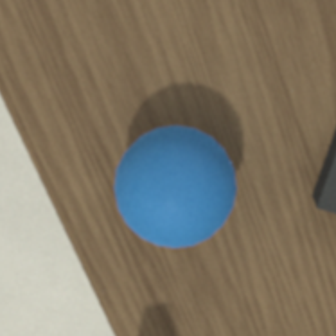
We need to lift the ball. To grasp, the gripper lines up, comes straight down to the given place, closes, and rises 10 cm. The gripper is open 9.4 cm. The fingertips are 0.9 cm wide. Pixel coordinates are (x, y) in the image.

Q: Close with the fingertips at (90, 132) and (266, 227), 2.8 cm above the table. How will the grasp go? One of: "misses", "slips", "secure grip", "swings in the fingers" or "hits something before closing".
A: secure grip
